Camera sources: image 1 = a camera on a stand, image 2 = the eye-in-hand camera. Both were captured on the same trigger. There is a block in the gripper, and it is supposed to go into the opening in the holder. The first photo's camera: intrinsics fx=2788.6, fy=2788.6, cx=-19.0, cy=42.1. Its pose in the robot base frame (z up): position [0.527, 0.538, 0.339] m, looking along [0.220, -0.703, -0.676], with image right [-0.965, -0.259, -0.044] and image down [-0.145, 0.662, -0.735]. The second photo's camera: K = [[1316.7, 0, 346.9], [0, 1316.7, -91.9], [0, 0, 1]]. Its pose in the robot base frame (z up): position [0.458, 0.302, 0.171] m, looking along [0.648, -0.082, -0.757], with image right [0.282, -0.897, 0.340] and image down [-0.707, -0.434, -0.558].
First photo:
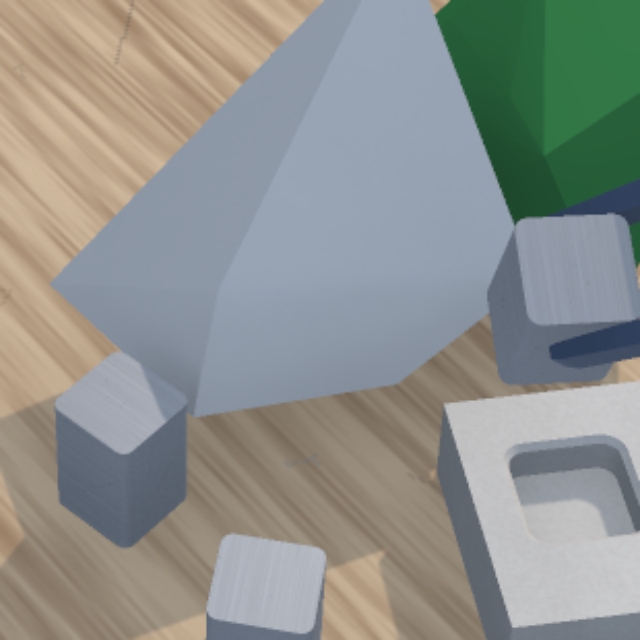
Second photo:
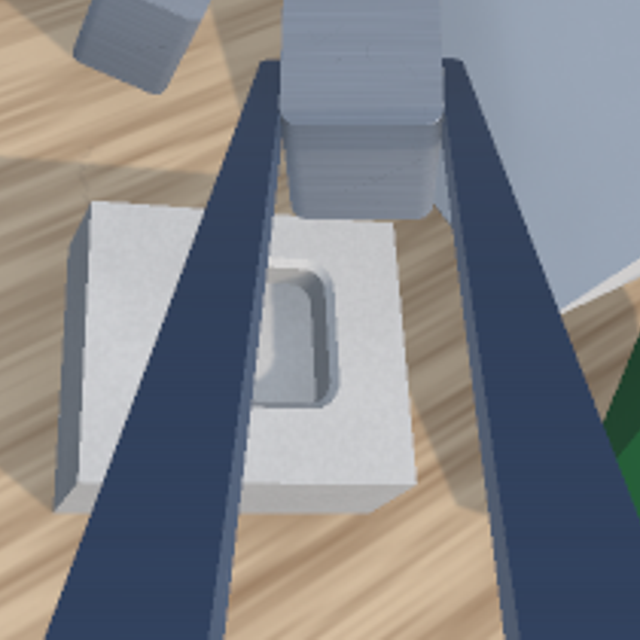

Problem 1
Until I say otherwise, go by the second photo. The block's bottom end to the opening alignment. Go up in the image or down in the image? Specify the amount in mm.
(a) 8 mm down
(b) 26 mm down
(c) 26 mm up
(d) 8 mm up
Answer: a
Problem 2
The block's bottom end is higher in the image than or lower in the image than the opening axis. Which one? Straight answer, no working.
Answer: higher
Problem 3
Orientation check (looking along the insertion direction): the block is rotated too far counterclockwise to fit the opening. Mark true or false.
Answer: False
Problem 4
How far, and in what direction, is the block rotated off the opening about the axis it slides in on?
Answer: 4 degrees clockwise
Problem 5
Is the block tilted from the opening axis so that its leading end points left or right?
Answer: right
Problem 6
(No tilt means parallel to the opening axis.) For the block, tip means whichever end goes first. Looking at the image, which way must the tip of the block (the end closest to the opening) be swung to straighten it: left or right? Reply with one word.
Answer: left
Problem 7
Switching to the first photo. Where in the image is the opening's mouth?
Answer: (576, 488)
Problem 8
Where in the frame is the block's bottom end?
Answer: (546, 331)
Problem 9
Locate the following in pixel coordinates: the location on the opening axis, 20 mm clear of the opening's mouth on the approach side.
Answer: (590, 398)
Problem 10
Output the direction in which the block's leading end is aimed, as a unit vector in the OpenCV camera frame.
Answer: [0.00, 0.45, 0.89]
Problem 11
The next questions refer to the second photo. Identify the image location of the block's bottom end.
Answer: (361, 152)
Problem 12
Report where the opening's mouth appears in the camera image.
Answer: (266, 329)
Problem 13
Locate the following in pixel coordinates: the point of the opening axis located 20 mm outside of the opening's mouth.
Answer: (318, 273)
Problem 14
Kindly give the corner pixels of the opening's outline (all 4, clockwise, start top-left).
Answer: (200, 260), (326, 267), (333, 401), (200, 397)
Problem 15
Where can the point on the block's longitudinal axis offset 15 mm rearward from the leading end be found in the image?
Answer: (361, 87)
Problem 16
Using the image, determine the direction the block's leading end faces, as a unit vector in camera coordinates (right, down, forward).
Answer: [0.01, 0.57, 0.82]
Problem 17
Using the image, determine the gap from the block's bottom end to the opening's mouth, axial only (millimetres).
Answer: 35
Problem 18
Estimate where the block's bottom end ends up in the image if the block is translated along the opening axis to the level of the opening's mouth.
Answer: (264, 269)
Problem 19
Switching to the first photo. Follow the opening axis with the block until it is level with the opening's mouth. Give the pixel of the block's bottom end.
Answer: (524, 494)
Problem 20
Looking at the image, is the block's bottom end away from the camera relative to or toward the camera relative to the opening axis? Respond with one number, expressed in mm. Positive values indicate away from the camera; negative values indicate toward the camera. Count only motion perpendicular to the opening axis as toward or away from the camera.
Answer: -3
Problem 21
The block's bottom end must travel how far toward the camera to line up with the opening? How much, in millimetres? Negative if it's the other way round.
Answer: -3
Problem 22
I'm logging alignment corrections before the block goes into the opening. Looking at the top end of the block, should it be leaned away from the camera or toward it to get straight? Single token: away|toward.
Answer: away
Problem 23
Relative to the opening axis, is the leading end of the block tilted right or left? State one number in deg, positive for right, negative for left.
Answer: -8
